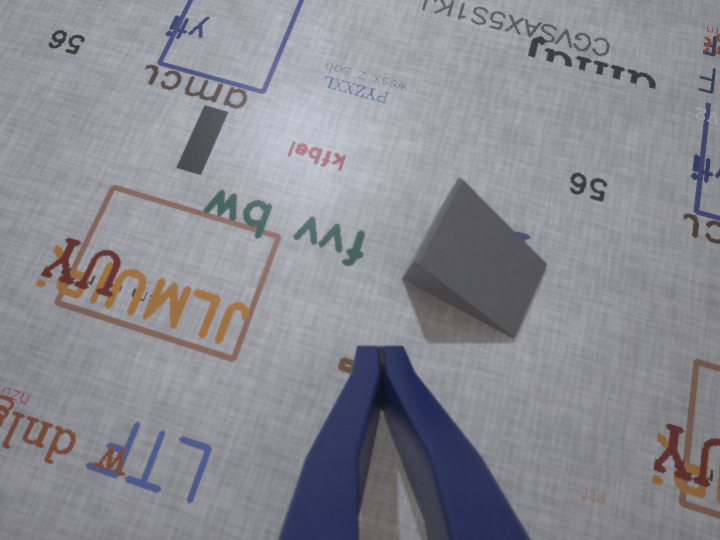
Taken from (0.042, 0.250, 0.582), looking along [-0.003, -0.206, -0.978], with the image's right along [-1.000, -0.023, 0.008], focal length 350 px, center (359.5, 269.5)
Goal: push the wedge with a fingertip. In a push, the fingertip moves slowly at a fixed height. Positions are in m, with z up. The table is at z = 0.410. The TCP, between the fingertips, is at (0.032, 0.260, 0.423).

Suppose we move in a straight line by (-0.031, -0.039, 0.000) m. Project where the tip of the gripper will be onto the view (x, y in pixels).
(447, 281)

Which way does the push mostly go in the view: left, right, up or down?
up

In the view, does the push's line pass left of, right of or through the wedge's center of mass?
Through it

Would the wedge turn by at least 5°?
No

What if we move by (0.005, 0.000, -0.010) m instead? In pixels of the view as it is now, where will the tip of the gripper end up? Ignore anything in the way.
(367, 366)
